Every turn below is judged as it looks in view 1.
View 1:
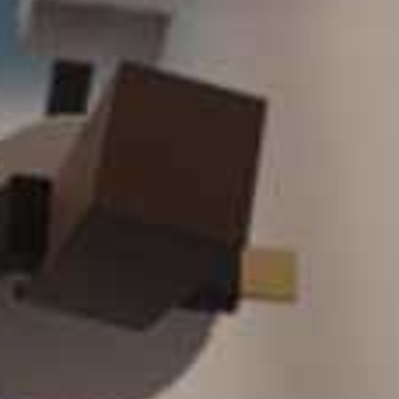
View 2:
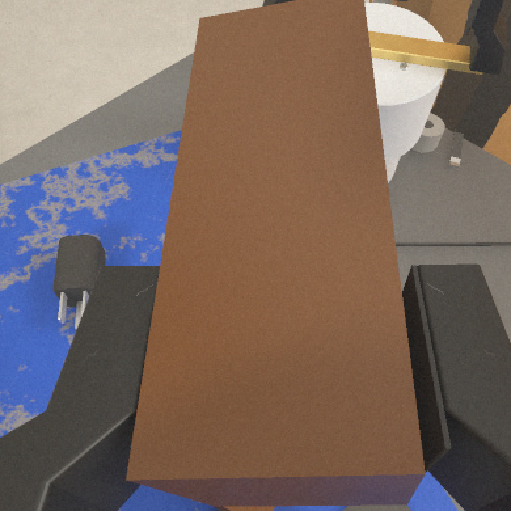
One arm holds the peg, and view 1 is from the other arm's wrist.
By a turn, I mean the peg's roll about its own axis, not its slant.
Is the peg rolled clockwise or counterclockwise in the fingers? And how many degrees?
10° clockwise
